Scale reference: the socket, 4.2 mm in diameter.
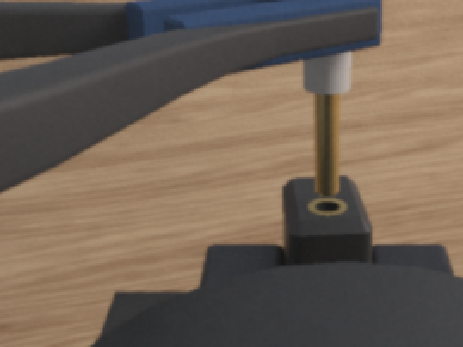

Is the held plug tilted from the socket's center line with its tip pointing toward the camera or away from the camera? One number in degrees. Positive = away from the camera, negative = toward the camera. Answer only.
0
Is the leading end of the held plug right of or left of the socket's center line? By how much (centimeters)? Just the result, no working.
0.01 cm left
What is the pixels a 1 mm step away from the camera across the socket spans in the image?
2.7
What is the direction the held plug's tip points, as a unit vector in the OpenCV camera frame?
[0.01, 0.97, 0.25]
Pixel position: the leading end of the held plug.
(327, 193)
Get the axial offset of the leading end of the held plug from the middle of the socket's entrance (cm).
0.25
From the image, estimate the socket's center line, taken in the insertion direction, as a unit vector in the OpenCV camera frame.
[0.01, 0.97, 0.25]
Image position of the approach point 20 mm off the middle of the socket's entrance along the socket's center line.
(327, 90)
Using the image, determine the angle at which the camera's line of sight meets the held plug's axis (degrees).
65
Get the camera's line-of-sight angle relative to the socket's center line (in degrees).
64
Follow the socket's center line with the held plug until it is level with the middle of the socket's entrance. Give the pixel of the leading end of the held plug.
(327, 206)
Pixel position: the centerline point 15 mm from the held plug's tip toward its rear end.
(326, 105)
